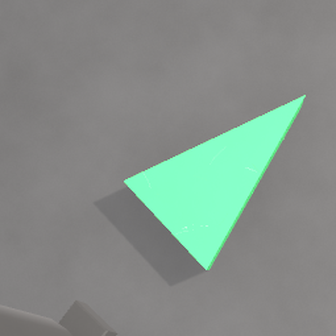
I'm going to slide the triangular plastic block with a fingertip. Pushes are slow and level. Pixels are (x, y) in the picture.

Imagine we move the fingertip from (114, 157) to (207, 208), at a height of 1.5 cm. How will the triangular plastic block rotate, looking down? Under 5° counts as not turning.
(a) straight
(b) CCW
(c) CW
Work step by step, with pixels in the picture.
In the picture, it goes mostly right.
The center of mass is at (213, 185).
The push's line passes below the center of mass.
Pushing right, below the center of mass, turns it counterclockwise.
Answer: b
